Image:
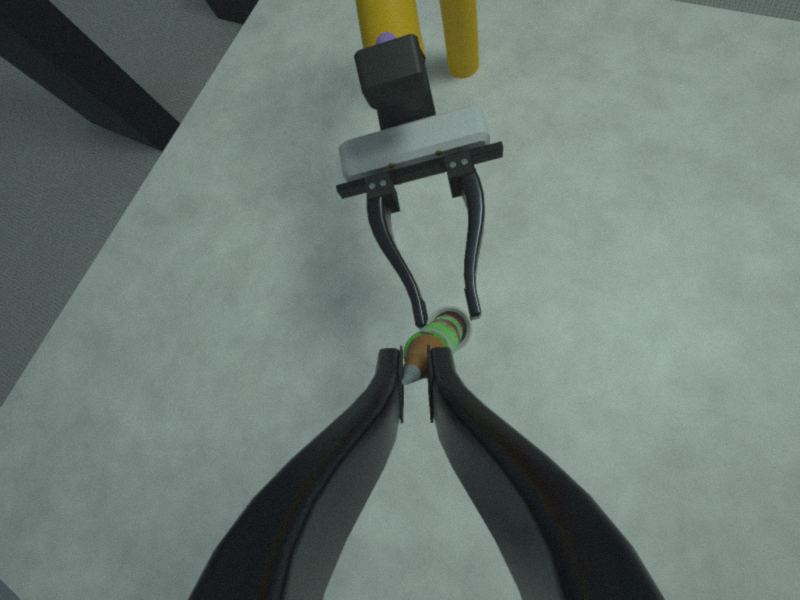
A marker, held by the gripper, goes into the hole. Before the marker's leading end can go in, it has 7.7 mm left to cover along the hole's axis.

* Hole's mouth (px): (449, 328)
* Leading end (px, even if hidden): (447, 329)
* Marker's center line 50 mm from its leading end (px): (437, 341)
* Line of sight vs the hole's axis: 3.8°
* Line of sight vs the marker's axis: 8.4°
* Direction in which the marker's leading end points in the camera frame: [0.20, -0.04, 0.98]
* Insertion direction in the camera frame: [0.16, 0.02, 0.99]
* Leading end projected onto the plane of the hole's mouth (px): (447, 328)
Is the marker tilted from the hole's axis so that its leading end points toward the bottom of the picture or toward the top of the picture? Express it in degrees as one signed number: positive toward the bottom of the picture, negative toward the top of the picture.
-3.4
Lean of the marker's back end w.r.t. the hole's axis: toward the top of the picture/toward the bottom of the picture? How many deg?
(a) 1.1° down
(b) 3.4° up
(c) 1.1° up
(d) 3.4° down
d
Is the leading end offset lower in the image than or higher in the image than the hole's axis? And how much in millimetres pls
Lower, 0.1 mm
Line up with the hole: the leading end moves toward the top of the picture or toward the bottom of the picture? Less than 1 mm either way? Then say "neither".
neither
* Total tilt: 4.4°
